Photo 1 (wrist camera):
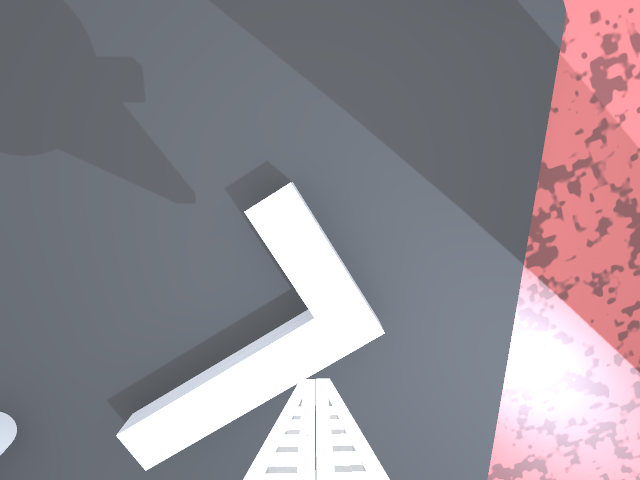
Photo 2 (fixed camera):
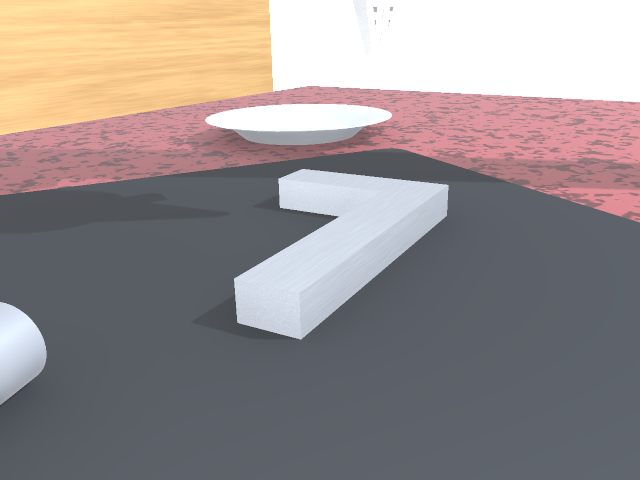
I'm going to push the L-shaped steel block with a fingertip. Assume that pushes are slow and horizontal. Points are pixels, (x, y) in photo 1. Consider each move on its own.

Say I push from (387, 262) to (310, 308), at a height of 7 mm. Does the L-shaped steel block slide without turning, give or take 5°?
Yes.

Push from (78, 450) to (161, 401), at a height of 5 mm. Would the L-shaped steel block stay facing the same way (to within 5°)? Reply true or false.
true

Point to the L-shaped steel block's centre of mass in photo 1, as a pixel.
(265, 340)
